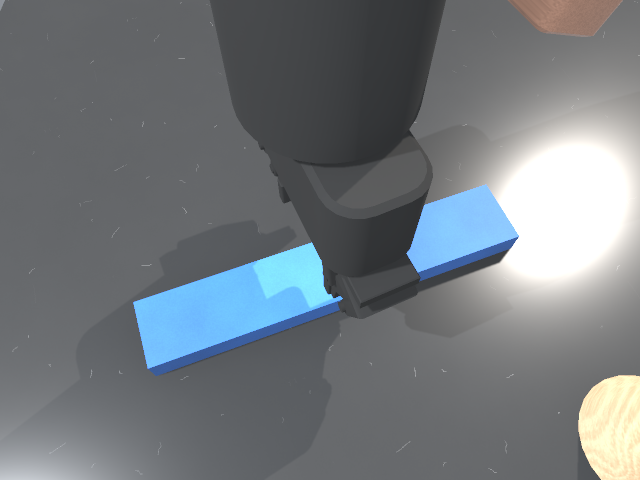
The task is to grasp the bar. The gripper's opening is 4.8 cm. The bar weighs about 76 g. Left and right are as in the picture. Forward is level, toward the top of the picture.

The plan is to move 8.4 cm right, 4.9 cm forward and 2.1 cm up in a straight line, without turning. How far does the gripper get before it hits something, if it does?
All the way
